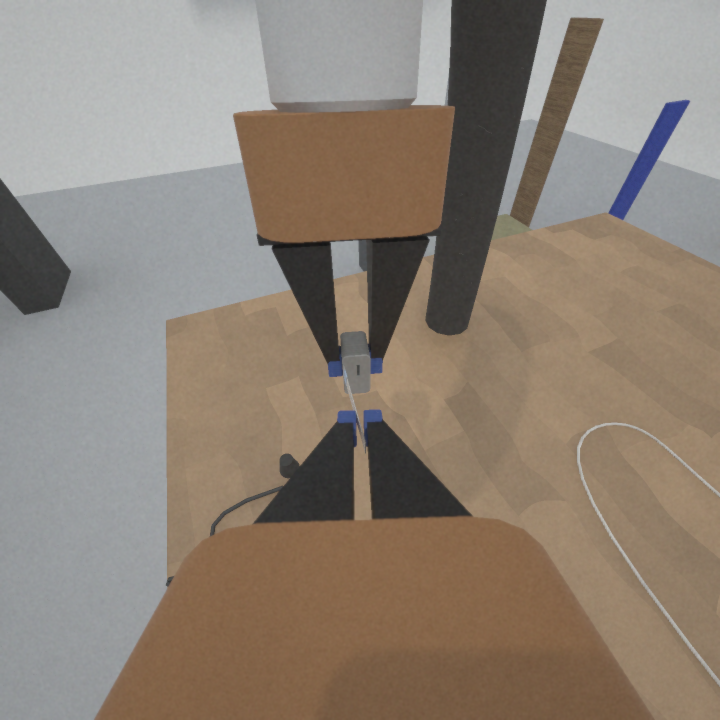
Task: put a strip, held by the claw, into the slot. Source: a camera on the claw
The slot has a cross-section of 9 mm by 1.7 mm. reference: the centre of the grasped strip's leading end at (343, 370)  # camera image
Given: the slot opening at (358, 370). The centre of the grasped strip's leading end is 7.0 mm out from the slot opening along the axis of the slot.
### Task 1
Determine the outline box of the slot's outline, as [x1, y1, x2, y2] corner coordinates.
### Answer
[356, 365, 359, 375]
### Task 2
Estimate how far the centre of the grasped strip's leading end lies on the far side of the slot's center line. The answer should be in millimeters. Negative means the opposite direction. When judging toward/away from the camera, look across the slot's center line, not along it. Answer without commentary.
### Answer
-8.1
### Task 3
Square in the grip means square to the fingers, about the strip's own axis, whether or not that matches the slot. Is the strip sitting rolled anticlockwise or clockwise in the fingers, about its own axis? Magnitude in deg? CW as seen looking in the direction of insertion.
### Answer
clockwise, 0.2 deg
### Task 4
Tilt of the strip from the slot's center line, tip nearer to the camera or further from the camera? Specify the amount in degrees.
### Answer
nearer, 1.6 deg
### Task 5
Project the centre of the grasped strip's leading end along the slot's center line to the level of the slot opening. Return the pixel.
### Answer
(342, 362)
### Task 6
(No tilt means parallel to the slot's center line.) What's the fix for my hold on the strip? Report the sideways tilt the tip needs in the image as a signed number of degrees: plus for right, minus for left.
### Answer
7.5°
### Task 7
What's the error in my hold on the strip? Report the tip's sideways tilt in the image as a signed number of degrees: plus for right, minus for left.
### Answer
-7.5°
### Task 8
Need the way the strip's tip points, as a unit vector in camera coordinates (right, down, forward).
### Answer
[-0.23, -0.65, 0.72]
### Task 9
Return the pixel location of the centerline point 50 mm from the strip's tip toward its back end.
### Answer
(363, 440)
